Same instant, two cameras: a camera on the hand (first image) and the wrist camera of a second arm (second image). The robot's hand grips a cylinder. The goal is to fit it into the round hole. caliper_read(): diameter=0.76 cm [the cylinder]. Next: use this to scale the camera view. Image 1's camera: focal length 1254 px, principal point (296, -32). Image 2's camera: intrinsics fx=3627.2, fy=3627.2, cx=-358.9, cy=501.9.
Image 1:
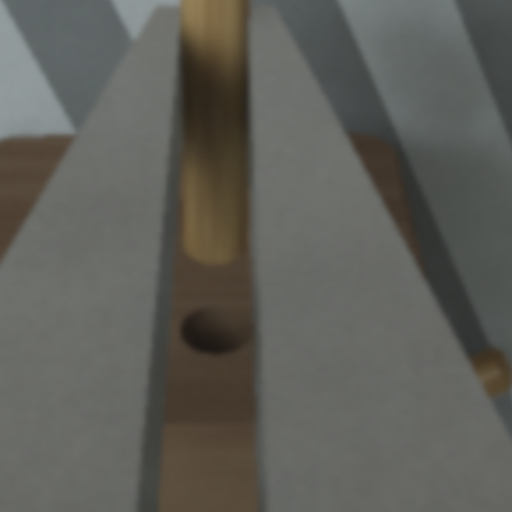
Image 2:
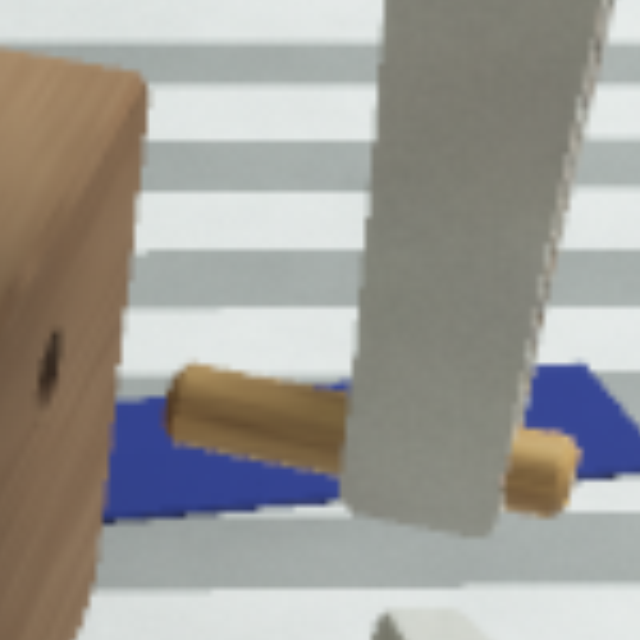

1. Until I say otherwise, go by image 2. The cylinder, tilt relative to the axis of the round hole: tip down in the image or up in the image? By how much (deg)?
0°

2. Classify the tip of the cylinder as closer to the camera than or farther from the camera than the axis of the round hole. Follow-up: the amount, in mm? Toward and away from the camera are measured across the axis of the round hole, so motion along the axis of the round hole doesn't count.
0.0 mm
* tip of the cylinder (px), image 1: (215, 252)
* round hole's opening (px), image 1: (216, 329)
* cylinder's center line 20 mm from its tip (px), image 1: (215, 104)
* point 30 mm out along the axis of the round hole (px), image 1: (215, 115)
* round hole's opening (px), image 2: (48, 377)
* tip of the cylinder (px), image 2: (170, 400)
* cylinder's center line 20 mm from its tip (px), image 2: (387, 443)
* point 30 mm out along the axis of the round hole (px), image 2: (371, 441)
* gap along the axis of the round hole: 11.5 mm
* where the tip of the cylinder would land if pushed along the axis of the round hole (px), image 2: (48, 376)
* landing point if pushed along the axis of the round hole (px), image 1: (216, 329)
